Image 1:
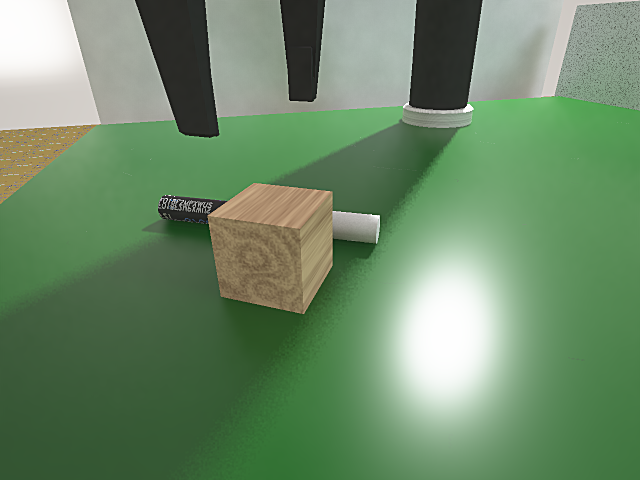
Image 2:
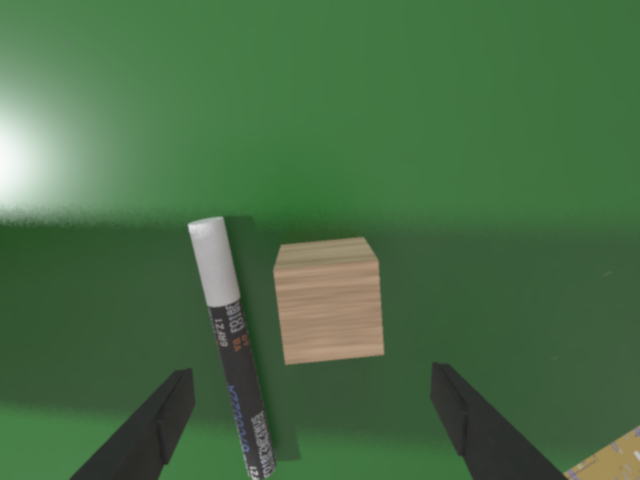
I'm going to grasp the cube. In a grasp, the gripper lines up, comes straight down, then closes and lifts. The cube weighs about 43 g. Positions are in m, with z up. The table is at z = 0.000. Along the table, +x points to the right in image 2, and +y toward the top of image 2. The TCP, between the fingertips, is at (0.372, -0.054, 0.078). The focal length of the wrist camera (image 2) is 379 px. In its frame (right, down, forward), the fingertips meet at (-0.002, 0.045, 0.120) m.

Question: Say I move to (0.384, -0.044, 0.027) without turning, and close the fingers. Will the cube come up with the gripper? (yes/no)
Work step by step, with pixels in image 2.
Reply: Open fingertips: (254, 295) and (423, 292)
Their height above the table: 0.027 m
Way in: clear.
The fingers overlap it by 0.015 m from their tips.
Width at the pads: 0.041 m
Once gripped, the pads press on it head-on.
Weight: about 43 g
Center of mass: (327, 295), 0.003 m horizontally from the middle of where it's gripped
The pads can hold that.
Answer: yes
